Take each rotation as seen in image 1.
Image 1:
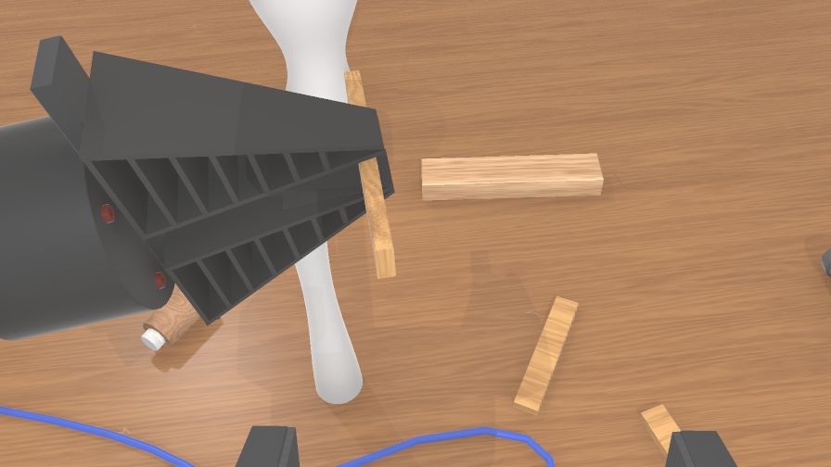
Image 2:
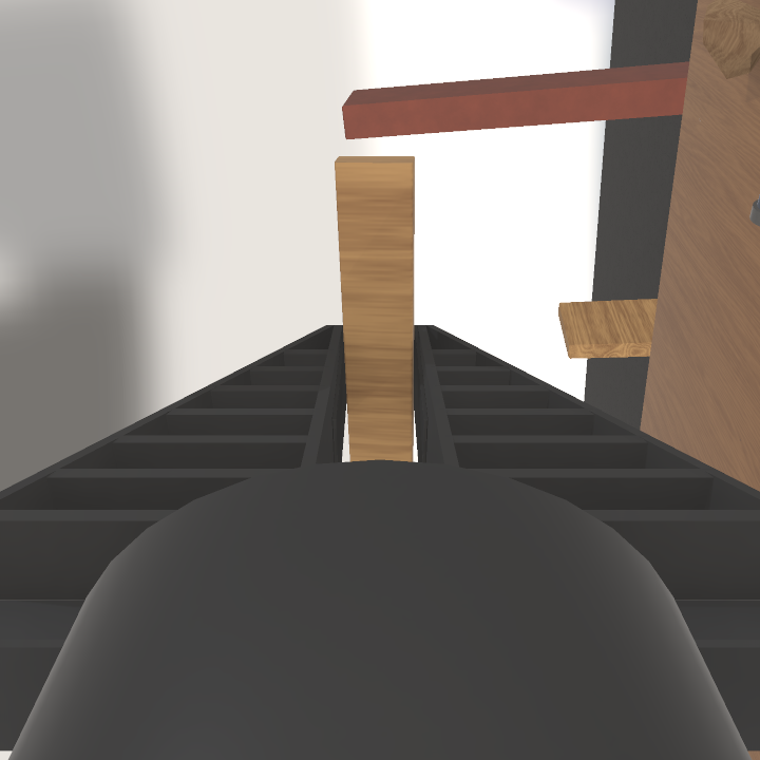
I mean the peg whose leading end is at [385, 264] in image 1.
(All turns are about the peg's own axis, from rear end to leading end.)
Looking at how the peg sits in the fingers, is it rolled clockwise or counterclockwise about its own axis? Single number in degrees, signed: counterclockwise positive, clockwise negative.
-6
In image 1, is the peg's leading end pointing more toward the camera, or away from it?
Toward
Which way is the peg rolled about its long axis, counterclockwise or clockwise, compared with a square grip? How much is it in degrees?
6 degrees clockwise
